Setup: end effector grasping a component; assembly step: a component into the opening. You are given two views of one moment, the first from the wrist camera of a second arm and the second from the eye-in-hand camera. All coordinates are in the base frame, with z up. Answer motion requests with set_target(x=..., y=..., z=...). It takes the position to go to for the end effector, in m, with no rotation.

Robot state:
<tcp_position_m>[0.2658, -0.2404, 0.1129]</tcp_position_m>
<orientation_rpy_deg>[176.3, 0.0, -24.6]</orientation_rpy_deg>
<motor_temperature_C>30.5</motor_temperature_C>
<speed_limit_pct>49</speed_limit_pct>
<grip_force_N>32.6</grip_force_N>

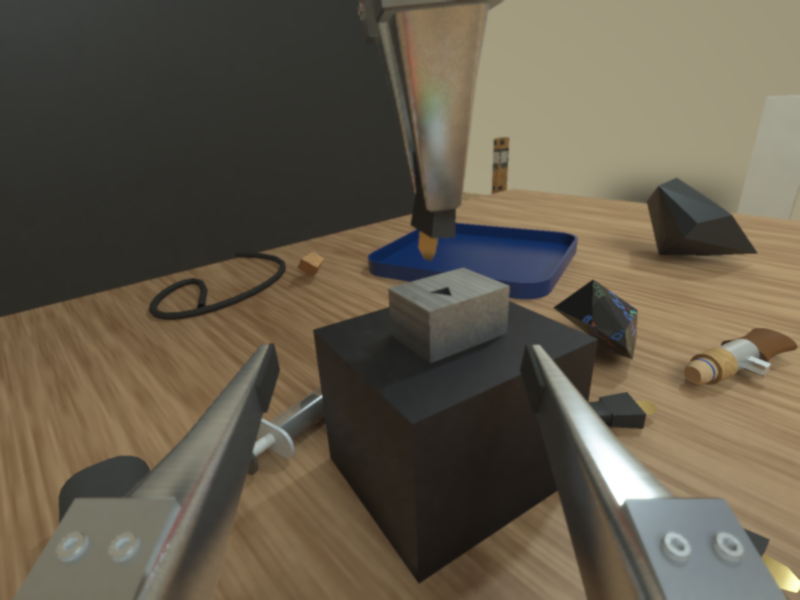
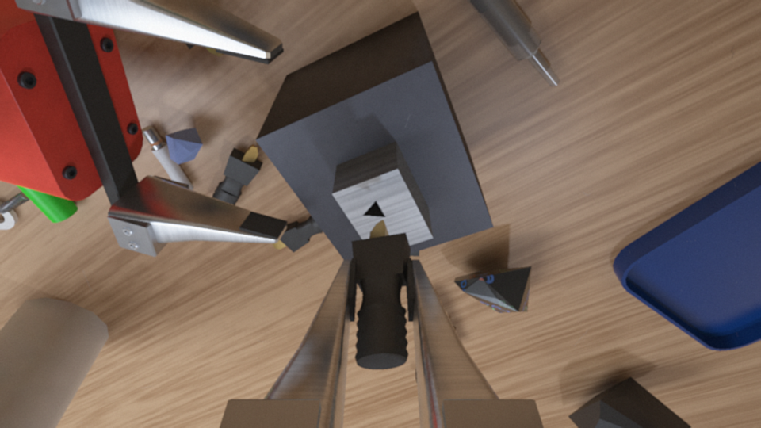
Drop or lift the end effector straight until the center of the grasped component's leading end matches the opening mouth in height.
set_target(x=0.2658, y=-0.2404, z=0.1018)
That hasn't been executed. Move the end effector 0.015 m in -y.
set_target(x=0.2658, y=-0.2554, z=0.1129)
